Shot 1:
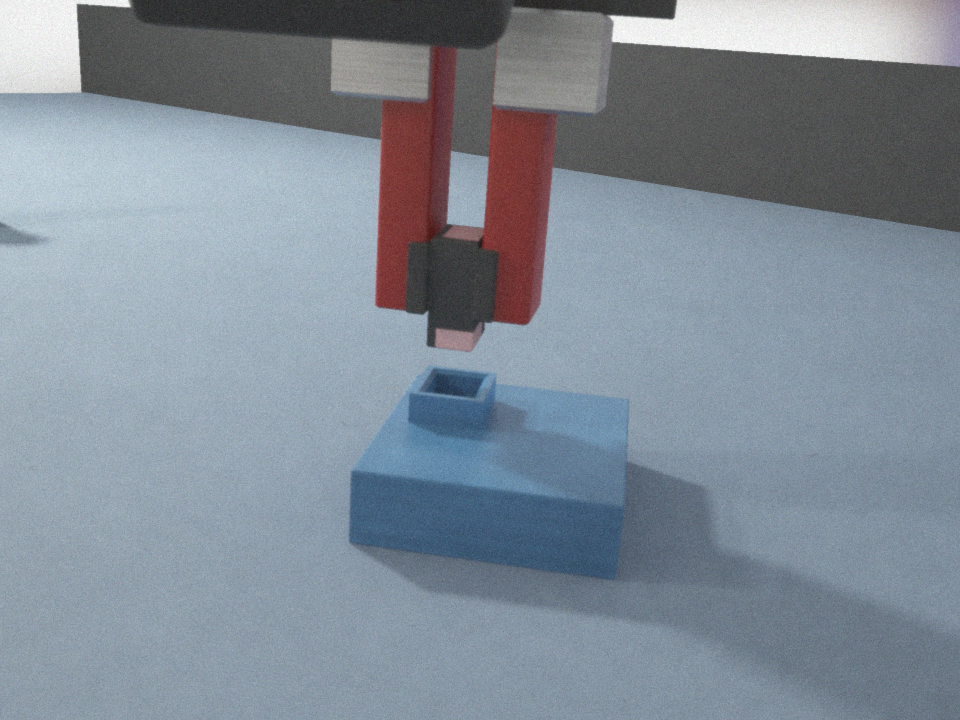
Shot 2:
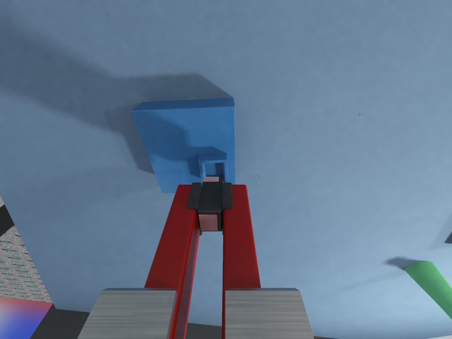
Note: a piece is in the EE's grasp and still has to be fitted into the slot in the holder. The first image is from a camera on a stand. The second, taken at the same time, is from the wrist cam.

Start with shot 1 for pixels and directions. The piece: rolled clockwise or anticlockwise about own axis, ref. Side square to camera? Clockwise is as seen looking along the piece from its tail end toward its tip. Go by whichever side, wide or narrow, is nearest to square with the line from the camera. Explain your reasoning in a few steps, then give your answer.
Across its tip, its midline runs from [436, 337] to [476, 342]
Square to the camera, that would run from [435, 338] to [477, 340]
So it's rolled about 12° clockwise
Final answer: clockwise
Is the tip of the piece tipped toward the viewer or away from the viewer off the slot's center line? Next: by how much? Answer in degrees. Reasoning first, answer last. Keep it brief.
Tip at [456, 339]
20 mm back along its center line: [460, 264]
If it were straight, that would be at [461, 262]
The difference has a component of 1.1 px toward the viewer
At about 0.9 px/mm, that's 1.1 / 0.9 = 1.2 mm
Its tail end leans asin(1.2 / 20) = 3° that way, so its tip points away from the viewer
Final answer: 3° away
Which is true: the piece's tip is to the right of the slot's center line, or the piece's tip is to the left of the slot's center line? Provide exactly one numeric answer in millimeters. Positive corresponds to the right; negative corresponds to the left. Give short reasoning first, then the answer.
Tip at [456, 339], slot at [454, 382]
Gap along the axis ≈ 11.3 mm
Pushed straight in, it lands at [453, 381]
Its miss has a component of 1.2 px to the left
Scale that way ≈ 3.88 px/mm
Offset = 1.2 / 3.88 = 0.3 mm
Final answer: -0.3
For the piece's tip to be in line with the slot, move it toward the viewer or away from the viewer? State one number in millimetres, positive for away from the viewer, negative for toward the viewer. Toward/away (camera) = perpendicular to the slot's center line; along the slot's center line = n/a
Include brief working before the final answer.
Shot 1: tip at [456, 339], slot at [454, 382]
Shot 2: tip at [213, 186], slot at [214, 174]
Let g be the gap along the axis, d the offset away from shot 1's camera, and s the offset to the right in shot 1
s ≈ -0.3 mm
In shot 1 it looks 10.9 mm out along the axis: 0.94 g + 0.34 d = 10.9
In shot 2 it looks 7.7 mm out along the axis: 0.63 g + 0.74 d + 0.24 s = 7.7
Solving: g = 11.3 mm, d = 0.9 mm
Final answer: -0.9
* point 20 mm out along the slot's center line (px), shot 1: [459, 307]
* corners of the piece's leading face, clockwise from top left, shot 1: [442, 327], [482, 332], [470, 352], [428, 346]
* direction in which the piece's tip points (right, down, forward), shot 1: [-0.06, 0.93, 0.37]
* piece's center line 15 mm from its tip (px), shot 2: [212, 203]
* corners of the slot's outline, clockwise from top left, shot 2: [203, 164], [222, 163], [224, 182], [206, 183]
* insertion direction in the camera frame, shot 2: [0.00, -0.61, 0.79]
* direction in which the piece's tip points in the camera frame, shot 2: [0.00, -0.56, 0.83]
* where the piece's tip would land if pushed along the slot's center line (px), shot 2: [214, 174]
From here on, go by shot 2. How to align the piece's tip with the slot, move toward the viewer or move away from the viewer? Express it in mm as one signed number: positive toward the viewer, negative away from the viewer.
+0.7
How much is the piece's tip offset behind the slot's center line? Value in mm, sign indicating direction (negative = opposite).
+0.7
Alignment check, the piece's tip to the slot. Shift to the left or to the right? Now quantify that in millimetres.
0.5 mm left
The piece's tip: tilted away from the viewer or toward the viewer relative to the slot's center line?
away
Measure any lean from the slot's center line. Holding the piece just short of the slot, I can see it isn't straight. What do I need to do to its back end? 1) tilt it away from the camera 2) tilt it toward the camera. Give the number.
1
